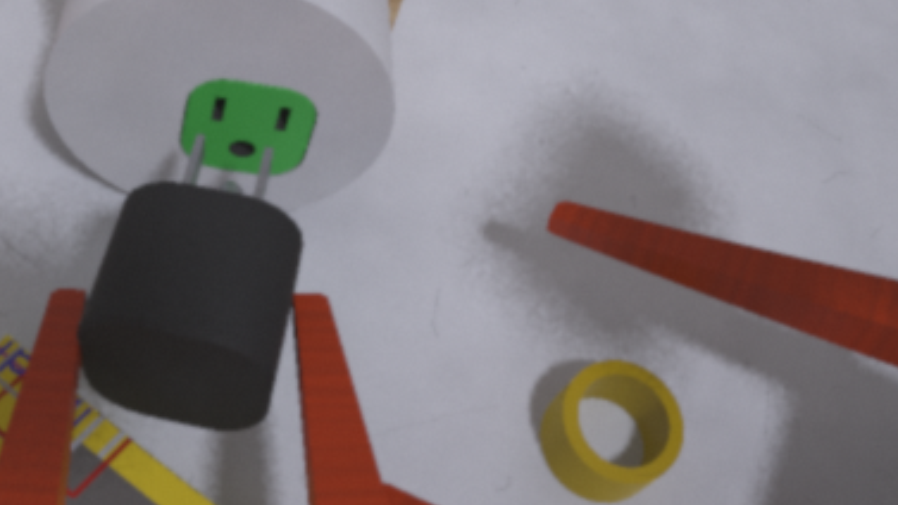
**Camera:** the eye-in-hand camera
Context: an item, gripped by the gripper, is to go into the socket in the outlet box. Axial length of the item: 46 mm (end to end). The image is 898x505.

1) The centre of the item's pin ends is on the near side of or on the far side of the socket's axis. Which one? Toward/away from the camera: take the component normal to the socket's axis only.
near side

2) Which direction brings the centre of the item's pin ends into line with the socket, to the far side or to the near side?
far side

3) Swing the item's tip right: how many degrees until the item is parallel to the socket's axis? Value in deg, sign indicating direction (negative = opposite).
-8

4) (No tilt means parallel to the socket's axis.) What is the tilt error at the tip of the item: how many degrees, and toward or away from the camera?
2° away from the camera

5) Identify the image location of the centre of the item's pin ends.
(233,168)

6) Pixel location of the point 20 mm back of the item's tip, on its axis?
(209,252)

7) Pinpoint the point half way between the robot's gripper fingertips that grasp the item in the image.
(189,300)

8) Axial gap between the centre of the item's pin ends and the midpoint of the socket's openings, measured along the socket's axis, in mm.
12.3 mm

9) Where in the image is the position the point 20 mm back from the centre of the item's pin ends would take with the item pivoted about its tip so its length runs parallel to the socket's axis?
(224,256)

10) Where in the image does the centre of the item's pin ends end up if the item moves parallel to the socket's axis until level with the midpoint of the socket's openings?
(238,119)
